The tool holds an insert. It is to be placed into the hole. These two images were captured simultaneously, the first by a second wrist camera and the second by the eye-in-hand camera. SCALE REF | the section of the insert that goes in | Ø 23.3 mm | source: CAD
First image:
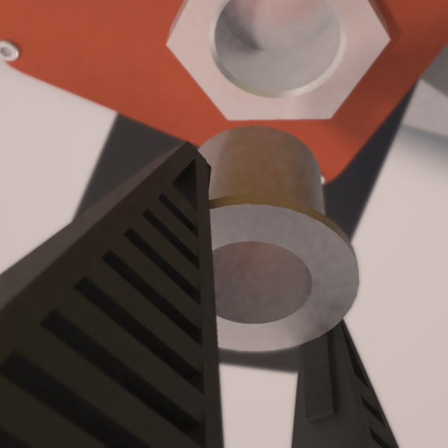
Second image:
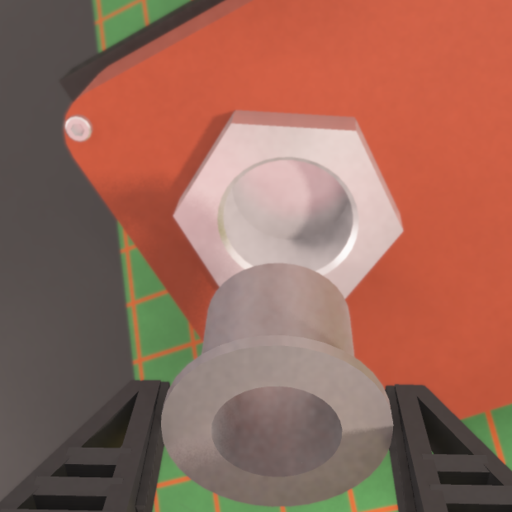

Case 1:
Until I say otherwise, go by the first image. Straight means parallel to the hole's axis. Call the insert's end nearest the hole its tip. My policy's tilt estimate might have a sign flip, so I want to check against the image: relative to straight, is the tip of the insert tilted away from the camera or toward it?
The tip is tilted away from the camera.

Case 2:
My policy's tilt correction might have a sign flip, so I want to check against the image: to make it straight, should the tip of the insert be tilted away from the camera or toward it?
The tip should be tilted toward the camera.

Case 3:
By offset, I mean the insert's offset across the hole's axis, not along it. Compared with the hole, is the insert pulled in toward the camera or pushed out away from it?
Pushed out

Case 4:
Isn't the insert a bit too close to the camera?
No

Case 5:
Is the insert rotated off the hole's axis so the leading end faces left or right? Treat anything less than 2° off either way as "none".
none

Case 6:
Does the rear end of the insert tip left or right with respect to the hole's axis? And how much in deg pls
Right, 0.8°
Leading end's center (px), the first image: (254, 180)
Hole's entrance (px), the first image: (277, 42)
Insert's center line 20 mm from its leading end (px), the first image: (252, 263)
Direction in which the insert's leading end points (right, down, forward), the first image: [0.02, -0.60, 0.80]
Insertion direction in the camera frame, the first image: [0.04, -0.64, 0.76]
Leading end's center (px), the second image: (278, 322)
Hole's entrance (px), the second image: (287, 223)
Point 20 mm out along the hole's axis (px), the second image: (283, 271)
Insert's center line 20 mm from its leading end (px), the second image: (276, 410)
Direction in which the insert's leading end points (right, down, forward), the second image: [0.02, -0.60, 0.80]
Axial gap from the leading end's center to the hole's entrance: 43 mm
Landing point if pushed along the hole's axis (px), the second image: (288, 205)
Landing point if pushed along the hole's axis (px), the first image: (260, 51)
